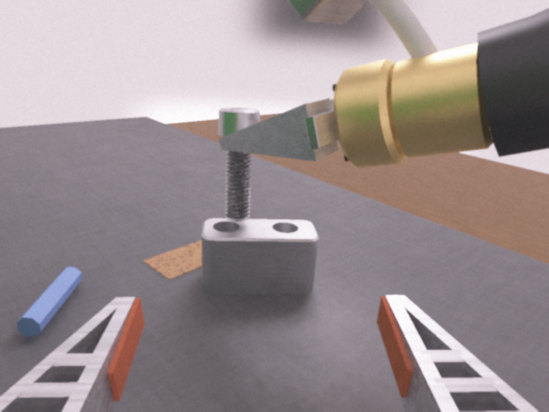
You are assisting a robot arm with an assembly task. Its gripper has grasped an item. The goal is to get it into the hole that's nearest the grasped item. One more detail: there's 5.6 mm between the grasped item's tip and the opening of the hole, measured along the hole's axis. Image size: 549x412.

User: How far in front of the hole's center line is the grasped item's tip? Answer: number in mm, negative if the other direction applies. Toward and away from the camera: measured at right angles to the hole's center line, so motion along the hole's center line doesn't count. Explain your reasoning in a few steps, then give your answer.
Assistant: Tip at [237, 217], hole at [226, 226]
Gap along the axis ≈ 5.6 mm
Pushed straight in, it lands at [237, 224]
Its miss has a component of 2.5 px away from the viewer
Scale that way ≈ 0.52 px/mm
Offset = 2.5 / 0.52 = 4.8 mm
=> -4.8
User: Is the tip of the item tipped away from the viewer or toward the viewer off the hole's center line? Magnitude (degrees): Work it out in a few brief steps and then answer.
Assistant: If it were straight, the item would be seen about 67° from end-on
It's seen about 73° from end-on
Its tail end leans 73 - 67 = 6° away from the viewer, so its tip points toward the viewer
=> toward, 6°
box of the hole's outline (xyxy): [212, 221, 239, 232]
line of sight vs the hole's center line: 65°
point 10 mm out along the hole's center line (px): [226, 214]
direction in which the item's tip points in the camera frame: [-0.04, 0.96, 0.27]
